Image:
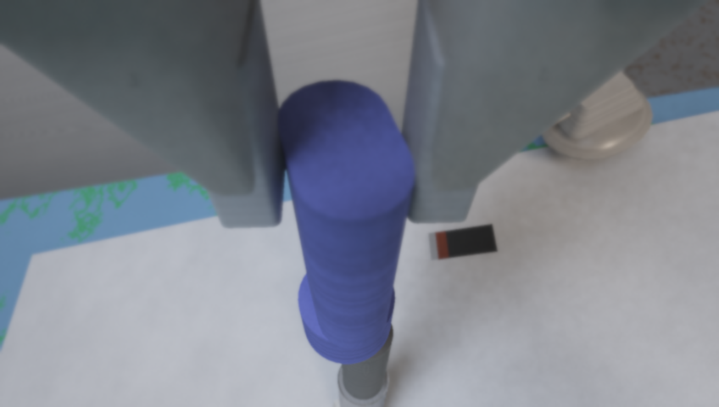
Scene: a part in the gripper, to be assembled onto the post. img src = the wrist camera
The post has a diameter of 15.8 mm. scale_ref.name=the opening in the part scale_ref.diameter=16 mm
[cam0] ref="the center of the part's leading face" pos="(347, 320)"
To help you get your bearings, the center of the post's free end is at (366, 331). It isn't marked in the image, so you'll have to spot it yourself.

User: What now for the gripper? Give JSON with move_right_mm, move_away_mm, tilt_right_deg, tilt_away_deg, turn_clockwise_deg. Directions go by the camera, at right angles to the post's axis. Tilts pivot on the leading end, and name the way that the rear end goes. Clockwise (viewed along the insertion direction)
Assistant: {"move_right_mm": 5.5, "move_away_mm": 1.2, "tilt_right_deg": 0, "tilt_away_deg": 0, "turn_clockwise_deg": 0}
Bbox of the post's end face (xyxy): [339, 306, 393, 358]
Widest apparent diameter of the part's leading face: 87 px
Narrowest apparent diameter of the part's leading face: 83 px
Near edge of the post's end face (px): (366, 358)
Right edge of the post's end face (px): (393, 332)
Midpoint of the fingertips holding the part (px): (344, 184)
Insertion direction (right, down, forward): [-0.01, 0.58, 0.81]
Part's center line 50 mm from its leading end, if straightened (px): (344, 215)
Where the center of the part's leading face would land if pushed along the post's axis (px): (347, 335)
